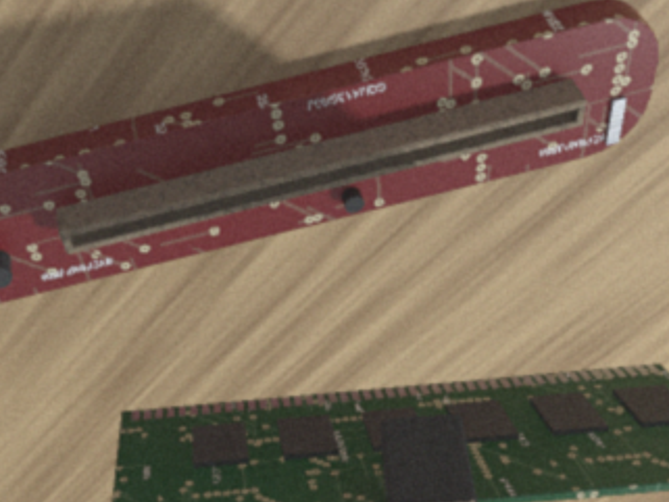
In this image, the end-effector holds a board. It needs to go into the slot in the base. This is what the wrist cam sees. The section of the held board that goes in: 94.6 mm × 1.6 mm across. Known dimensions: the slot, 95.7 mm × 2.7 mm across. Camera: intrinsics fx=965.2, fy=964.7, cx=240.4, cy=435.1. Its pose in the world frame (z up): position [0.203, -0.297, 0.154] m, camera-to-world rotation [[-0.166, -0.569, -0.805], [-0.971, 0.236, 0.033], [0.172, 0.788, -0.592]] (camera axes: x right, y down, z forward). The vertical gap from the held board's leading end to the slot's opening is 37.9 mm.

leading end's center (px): [391, 390]
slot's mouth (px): [322, 179]
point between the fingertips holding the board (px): [418, 463]
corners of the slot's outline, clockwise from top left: [75, 235], [571, 111], [569, 123], [80, 246]
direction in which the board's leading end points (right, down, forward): [-0.06, -0.49, 0.87]
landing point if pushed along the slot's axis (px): [341, 245]
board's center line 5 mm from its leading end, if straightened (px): [399, 412]
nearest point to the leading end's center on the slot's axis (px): [374, 328]

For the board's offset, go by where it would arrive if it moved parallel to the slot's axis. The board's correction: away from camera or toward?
Toward the camera.

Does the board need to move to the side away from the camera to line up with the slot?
No

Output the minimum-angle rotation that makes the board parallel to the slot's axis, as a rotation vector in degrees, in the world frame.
[2, -25, 0]

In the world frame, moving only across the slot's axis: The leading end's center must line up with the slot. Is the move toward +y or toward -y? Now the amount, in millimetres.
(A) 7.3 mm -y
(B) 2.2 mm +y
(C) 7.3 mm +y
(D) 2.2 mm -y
B

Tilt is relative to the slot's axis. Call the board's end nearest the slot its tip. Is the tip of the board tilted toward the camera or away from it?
away

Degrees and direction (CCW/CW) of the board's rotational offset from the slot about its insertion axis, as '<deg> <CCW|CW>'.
8 CW

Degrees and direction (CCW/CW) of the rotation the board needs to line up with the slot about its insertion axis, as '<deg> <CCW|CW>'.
8 CCW

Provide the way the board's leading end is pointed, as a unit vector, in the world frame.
[-0.42, -0.03, -0.91]
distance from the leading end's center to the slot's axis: 17.5 mm
